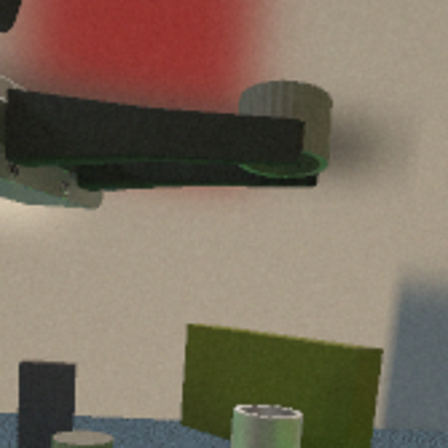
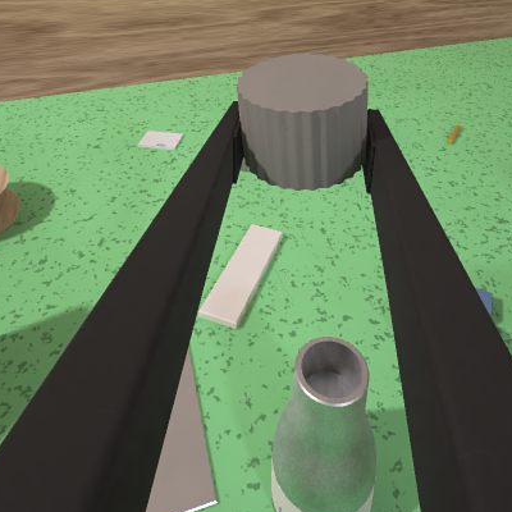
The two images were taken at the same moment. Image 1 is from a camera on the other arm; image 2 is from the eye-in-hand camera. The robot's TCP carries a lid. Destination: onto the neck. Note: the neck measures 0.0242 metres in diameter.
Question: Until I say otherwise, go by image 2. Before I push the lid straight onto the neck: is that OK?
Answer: No. Tilt the lid's rear end 5 degrees to the right and 4 degrees further from the camera, pivoting on its bottom. Move the lid 0.012 m to the right and 0.007 m further from the camera. Then push it straight on.
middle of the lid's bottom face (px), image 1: x=282, y=163
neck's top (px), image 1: x=268, y=411
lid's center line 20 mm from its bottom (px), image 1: x=285, y=102
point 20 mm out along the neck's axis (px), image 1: x=274, y=352
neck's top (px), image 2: x=331, y=368
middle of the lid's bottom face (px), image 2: x=304, y=151
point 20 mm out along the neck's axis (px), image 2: x=336, y=321
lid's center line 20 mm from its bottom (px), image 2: x=301, y=81
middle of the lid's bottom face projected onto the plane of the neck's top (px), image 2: x=292, y=381
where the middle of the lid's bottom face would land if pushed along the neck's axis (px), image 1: x=260, y=403

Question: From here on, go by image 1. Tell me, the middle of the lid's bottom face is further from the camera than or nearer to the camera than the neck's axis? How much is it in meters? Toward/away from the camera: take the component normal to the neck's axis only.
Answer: further, 0.014 m

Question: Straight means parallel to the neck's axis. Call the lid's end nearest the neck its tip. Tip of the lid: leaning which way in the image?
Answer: Right

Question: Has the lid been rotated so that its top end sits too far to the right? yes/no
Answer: no
